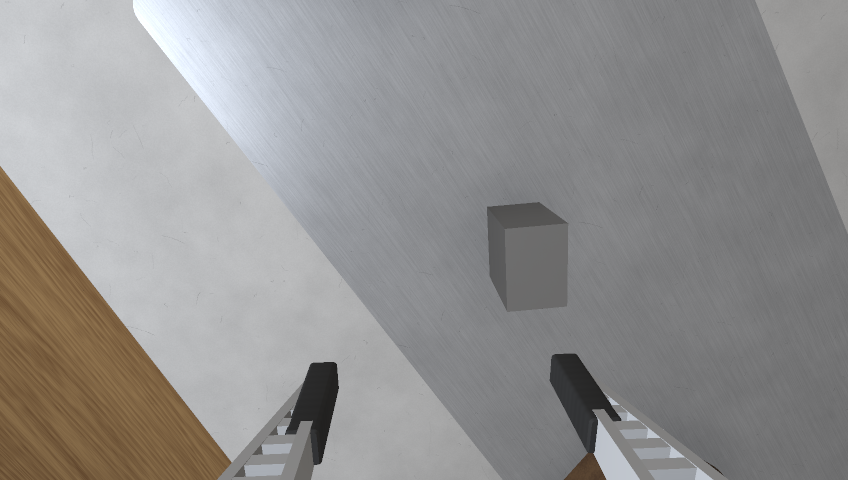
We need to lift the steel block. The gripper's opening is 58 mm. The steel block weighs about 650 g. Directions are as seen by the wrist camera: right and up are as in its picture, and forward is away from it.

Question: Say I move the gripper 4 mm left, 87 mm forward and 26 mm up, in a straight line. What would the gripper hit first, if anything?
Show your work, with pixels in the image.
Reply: Path of the gripper's tip: [444, 371] to [428, 261]
Height above the table: 169 mm to 78 mm
Nothing is in the way.
Answer: Nothing
